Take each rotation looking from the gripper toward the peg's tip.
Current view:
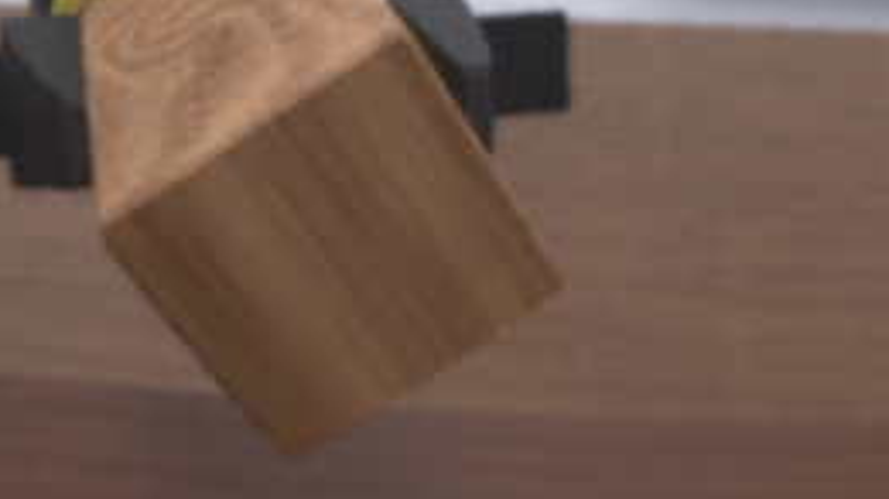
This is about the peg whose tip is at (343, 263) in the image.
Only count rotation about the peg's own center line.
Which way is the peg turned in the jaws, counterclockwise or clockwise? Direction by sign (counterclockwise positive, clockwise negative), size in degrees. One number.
-31.4
